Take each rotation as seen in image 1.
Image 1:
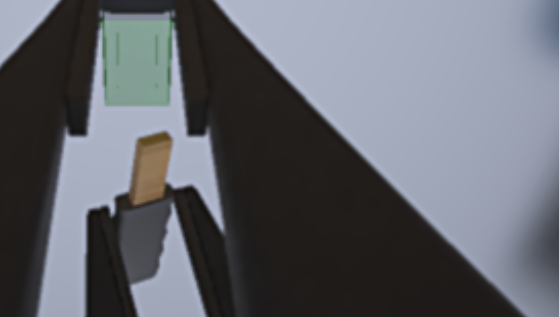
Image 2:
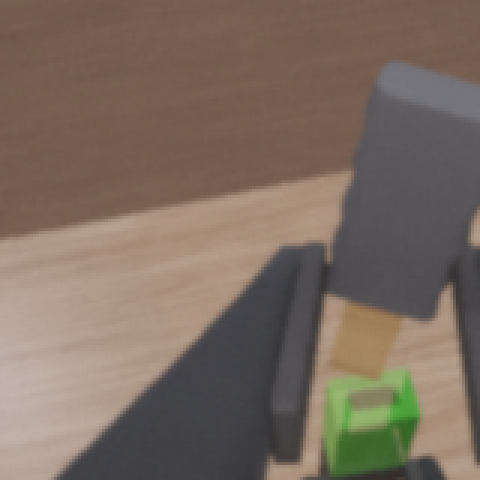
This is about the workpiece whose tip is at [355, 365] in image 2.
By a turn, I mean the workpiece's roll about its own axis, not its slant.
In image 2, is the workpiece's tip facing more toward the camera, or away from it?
away

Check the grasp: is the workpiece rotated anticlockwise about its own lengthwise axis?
yes

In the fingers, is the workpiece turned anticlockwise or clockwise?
anticlockwise
